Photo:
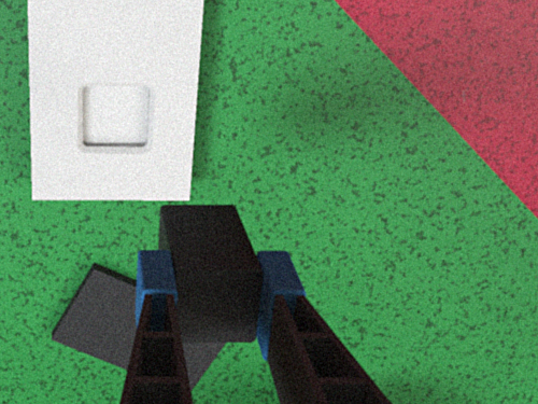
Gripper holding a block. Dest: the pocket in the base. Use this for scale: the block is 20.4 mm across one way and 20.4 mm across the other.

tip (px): [195, 237]
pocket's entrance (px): [115, 118]
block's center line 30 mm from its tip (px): [215, 304]
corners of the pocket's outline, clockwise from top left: [82, 87], [150, 88], [147, 149], [82, 148]
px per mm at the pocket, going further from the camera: 2.8
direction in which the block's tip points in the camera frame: [-0.03, -0.38, 0.93]
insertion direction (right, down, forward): [-0.02, -0.39, 0.92]
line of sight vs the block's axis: 32 degrees
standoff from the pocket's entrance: 55 mm
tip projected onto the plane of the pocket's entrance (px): [173, 150]
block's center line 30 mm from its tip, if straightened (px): [213, 306]
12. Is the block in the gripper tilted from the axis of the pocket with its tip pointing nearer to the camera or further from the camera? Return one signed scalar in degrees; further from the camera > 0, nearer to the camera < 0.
1
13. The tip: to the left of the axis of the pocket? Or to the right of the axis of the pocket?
right
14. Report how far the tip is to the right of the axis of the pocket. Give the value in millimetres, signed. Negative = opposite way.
17
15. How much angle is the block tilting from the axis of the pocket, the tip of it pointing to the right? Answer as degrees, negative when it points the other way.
-1
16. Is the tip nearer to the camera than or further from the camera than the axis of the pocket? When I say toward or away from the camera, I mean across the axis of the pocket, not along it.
further
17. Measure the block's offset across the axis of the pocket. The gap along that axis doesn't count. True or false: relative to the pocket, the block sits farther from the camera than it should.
True
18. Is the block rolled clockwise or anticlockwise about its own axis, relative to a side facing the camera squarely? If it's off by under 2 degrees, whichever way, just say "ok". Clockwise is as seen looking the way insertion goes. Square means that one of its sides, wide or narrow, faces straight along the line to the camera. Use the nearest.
clockwise
